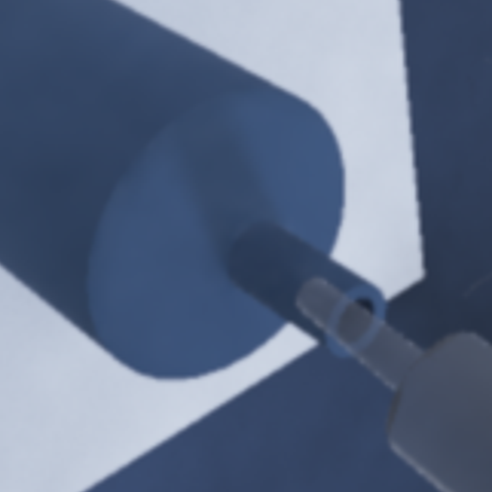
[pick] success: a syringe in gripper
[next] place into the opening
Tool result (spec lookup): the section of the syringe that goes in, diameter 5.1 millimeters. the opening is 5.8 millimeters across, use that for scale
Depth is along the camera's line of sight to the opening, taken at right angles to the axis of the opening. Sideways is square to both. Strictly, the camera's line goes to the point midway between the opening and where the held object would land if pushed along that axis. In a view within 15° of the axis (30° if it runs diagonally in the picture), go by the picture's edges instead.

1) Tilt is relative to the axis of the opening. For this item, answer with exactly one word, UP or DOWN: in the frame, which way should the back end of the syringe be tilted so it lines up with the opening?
UP
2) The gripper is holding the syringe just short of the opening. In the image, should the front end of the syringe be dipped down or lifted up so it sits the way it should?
down
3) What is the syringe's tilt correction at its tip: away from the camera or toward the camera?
The tip needs 4° away from the camera.
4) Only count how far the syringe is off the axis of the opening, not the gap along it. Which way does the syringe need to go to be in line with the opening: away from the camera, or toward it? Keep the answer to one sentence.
It needs to go away from the camera.
